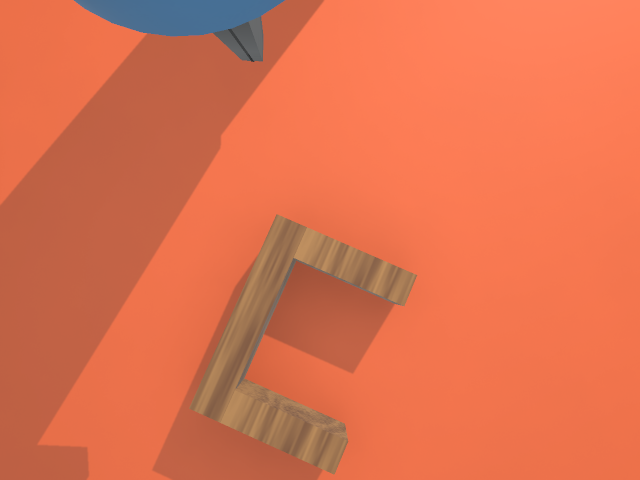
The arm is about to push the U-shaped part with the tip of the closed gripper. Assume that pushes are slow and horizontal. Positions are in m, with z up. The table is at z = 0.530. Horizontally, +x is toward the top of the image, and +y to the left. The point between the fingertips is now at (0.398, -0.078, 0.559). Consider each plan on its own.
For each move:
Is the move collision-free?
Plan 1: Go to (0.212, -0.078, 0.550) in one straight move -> No
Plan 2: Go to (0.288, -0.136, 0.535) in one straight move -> No
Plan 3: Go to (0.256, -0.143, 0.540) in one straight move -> No
